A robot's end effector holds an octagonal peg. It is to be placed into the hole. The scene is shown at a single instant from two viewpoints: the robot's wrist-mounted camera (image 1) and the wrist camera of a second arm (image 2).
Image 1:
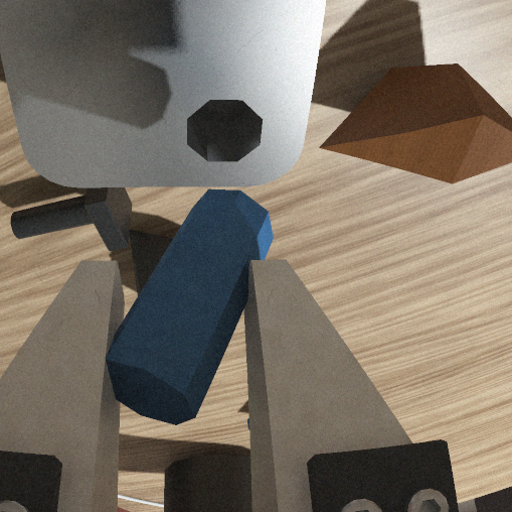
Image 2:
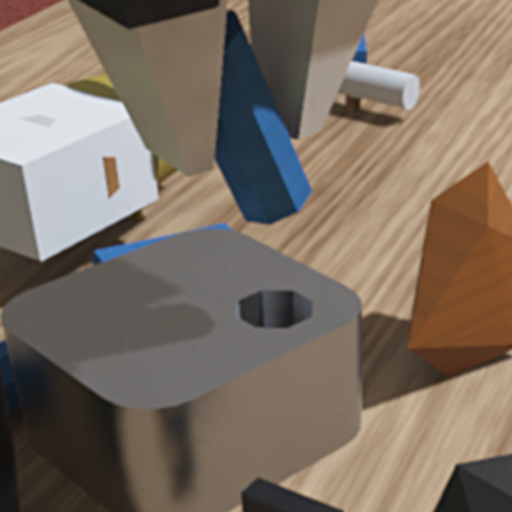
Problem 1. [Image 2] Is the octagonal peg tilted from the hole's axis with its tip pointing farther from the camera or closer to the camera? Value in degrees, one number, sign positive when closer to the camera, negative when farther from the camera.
-15
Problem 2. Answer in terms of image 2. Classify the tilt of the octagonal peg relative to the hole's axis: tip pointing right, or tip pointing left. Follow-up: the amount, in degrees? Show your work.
Tip at (275, 197)
20 mm back along its center line: (237, 115)
If it were straight, that would be at (270, 96)
The difference has a component of 33.8 px left
At about 5.43 px/mm, that's 33.8 / 5.43 = 6.2 mm
Its back end leans asin(6.2 / 20) = 18° that way, so its tip points right
So: right, 18°
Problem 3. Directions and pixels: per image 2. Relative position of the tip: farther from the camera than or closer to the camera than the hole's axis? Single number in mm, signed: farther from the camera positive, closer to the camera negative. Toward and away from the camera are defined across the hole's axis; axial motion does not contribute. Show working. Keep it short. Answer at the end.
Image 2: tip at (275, 197), hole at (274, 308)
Image 1: tip at (232, 222), hole at (224, 132)
Let g be the gap along the axis, d the offset away from image 2's camera, and s the offset to the right in image 2
s ≈ 1.2 mm
In image 2 it looks 21.6 mm out along the axis: 0.87 g + 0.49 d = 21.6
In image 1 it looks 16.2 mm out along the axis: 0.56 g - 0.56 d + 0.61 s = 16.2
Solving: g = 25.8 mm, d = -1.8 mm
So: -1.8
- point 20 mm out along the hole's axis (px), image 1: (231, 192)
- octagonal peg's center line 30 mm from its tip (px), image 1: (163, 356)
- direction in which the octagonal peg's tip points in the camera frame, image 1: [0.39, -0.65, 0.65]
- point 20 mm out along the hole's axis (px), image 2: (270, 221)
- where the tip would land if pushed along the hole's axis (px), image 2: (280, 312)
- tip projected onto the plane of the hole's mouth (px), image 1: (223, 139)
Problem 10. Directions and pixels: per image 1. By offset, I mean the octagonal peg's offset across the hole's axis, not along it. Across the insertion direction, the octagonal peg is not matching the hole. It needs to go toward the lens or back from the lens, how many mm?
Toward the lens, 2.0 mm.
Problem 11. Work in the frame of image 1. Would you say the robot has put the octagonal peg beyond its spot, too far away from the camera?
Yes
